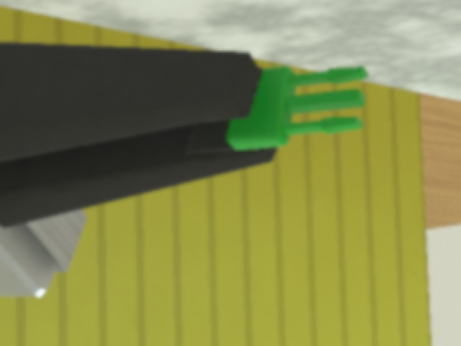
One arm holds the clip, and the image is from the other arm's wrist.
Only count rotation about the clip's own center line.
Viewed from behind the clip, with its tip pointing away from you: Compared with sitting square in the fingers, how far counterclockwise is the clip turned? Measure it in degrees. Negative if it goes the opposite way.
-16
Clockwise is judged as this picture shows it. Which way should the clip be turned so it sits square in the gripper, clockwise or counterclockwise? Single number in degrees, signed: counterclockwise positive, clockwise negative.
-16
